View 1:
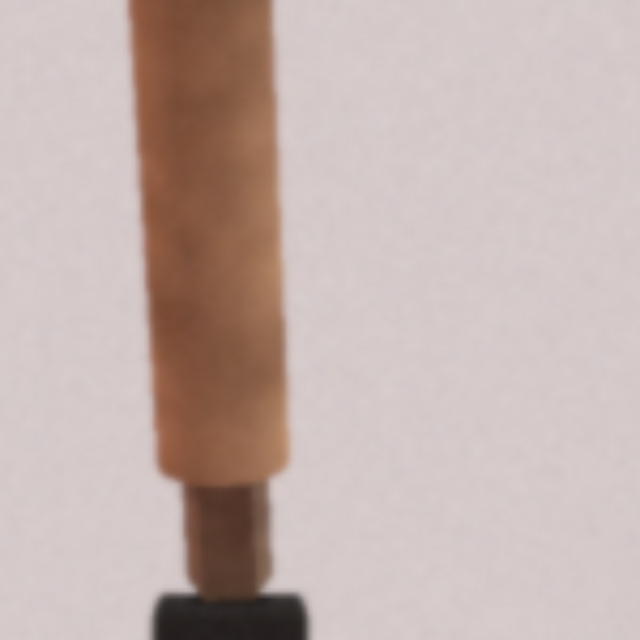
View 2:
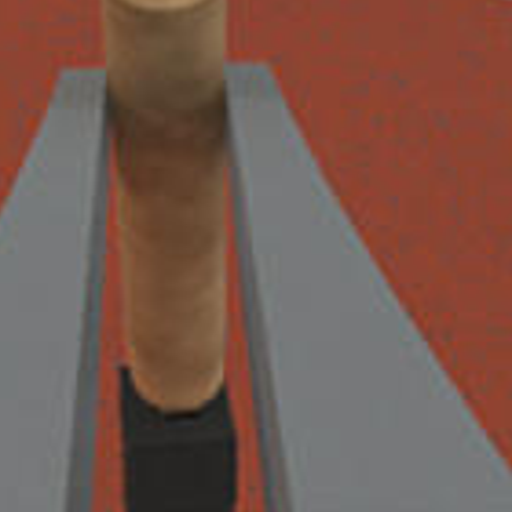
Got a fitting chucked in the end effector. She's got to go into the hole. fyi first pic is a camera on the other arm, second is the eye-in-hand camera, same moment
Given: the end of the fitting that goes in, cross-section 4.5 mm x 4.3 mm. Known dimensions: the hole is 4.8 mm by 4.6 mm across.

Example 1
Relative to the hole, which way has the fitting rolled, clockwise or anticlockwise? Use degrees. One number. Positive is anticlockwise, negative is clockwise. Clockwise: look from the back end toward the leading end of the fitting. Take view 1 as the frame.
0
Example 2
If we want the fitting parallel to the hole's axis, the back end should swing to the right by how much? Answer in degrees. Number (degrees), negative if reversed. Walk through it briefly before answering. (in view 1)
Leading end at [230, 585]
20 mm back along its center line: [211, 209]
If it were straight, that would be at [230, 191]
The difference has a component of 18.4 px to the left
At about 20.07 px/mm, that's 18.4 / 20.07 = 0.9 mm
Its back end leans asin(0.9 / 20) = 3° that way, so its leading end points to the right
Answer: 3
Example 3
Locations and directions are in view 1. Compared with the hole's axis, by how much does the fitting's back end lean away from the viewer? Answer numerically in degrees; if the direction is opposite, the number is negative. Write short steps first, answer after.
If it were straight, the fitting would be seen about 84° from end-on
It's seen about 66° from end-on
Its back end leans 84 - 66 = 18° toward the viewer, so its leading end points away from the viewer
Answer: -18
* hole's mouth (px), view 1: [230, 600]
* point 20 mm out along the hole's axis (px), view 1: [230, 207]
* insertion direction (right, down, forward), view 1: [0.00, 0.98, 0.21]
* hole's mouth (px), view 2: [176, 397]
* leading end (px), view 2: [176, 390]
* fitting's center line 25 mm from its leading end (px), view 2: [170, 240]
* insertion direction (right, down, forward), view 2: [0.02, 0.77, 0.64]
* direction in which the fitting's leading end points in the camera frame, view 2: [0.03, 0.53, 0.85]
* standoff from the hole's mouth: 0.7 mm
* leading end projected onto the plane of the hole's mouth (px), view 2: [176, 397]
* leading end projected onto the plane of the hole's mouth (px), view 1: [230, 599]
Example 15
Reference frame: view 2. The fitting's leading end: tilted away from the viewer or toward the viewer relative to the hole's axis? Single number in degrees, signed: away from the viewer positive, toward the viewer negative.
18
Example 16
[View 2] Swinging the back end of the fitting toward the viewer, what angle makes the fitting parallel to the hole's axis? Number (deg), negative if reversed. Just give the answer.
-18
